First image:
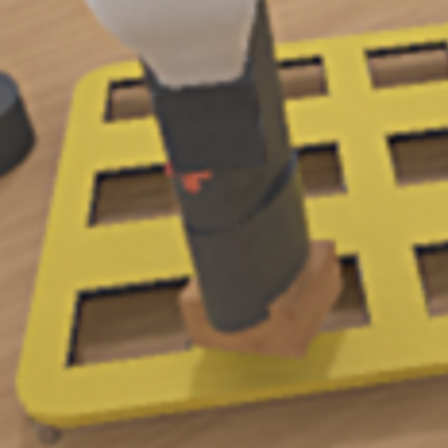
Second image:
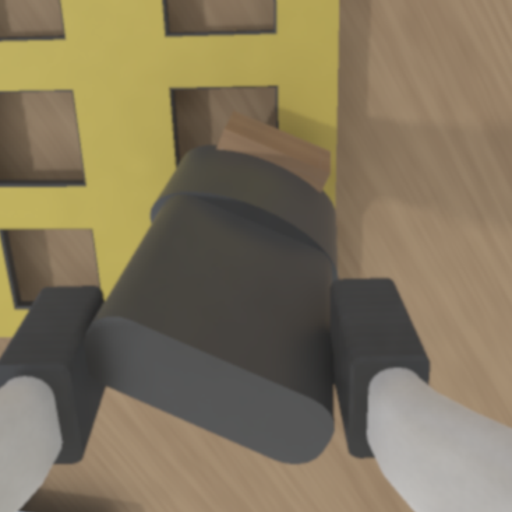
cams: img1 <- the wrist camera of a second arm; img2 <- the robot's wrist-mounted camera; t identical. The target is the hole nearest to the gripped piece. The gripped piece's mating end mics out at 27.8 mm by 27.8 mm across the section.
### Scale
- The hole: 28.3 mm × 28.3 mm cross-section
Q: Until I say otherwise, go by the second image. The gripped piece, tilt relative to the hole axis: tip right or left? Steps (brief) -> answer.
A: Tip at (263, 171)
50 mm back along its center line: (231, 290)
If it were straight, that would be at (257, 286)
The difference has a component of 24.3 px left
At about 5.4 px/mm, that's 24.3 / 5.4 = 4.5 mm
Its back end leans asin(4.5 / 50) = 5° that way, so its tip points right
Answer: right
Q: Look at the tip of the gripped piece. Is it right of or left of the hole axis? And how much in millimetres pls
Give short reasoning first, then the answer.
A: Tip at (263, 171), hole at (225, 137)
Gap along the axis ≈ 2.6 mm
Pushed straight in, it lands at (263, 167)
Its miss has a component of 41.9 px right
Scale that way ≈ 3.55 px/mm
Offset = 41.9 / 3.55 = 11.8 mm
Answer: 11.8 mm right
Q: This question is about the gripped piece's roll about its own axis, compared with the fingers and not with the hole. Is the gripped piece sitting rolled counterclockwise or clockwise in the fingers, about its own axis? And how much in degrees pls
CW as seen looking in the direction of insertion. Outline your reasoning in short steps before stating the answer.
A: Across its tip, its midline runs from (219, 152) to (307, 189)
Square in the fingers, that would run from (216, 169) to (311, 173)
So it's rolled about 23° clockwise
Answer: 23 degrees clockwise
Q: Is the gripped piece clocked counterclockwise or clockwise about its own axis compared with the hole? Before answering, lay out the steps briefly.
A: Across its tip, its midline runs from (219, 152) to (307, 189)
Matched to the hole, that would run from (216, 169) to (311, 173)
So it's rolled about 23° clockwise
Answer: clockwise
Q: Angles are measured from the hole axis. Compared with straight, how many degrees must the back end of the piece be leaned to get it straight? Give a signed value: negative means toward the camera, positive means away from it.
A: -2°
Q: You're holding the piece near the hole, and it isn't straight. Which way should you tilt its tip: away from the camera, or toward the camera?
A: away
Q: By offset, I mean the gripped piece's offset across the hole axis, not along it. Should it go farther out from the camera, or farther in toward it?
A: Farther in toward the camera, 7.1 mm.
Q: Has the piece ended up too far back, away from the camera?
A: Yes
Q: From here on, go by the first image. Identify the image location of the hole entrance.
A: (306, 295)
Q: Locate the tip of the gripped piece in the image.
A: (270, 319)
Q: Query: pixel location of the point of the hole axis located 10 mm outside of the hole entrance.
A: (300, 263)
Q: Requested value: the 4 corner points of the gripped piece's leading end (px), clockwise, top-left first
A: (241, 284), (339, 292), (302, 358), (197, 347)
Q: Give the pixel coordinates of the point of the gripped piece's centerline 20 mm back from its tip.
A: (254, 248)
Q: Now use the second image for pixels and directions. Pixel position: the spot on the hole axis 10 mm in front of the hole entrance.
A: (222, 151)
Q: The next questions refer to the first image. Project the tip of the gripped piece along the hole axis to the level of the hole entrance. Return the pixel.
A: (271, 327)
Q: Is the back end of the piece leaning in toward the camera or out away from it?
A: away
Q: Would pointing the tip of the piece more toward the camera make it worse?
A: Yes
